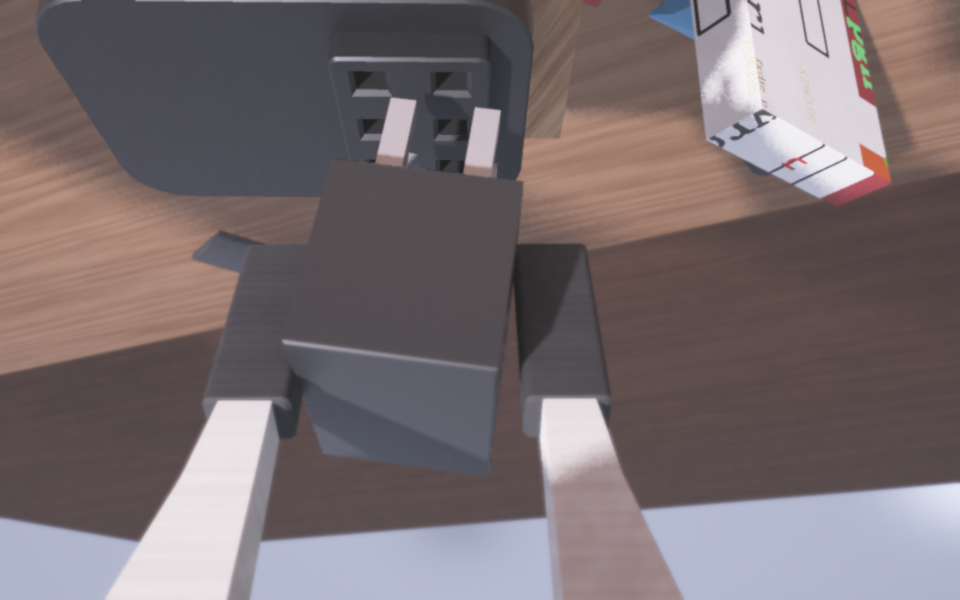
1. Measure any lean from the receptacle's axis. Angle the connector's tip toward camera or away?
toward
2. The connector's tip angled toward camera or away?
away
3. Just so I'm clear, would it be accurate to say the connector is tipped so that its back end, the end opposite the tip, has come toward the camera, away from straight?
Yes
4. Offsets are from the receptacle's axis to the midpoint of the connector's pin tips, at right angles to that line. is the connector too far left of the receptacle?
no
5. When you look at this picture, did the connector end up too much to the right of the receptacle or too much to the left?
right
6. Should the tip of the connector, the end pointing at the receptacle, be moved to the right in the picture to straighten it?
No
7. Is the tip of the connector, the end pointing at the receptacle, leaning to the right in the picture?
Yes
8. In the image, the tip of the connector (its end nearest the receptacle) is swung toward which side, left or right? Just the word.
right
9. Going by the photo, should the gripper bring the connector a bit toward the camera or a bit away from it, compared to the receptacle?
A bit away from the camera, 3.1 mm.
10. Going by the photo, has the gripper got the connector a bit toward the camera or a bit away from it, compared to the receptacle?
A bit toward the camera, 3.1 mm.
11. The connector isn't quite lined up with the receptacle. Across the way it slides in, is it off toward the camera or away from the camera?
toward
